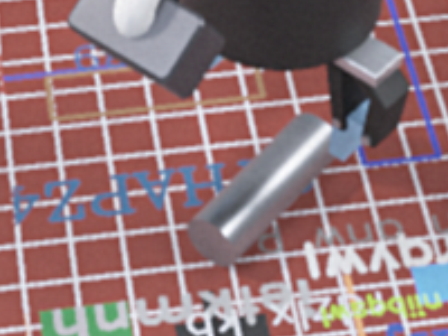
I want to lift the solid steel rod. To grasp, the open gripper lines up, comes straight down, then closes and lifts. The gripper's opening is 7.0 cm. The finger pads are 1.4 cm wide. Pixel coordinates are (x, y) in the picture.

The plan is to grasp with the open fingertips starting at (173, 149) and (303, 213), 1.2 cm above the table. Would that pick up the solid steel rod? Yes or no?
Yes
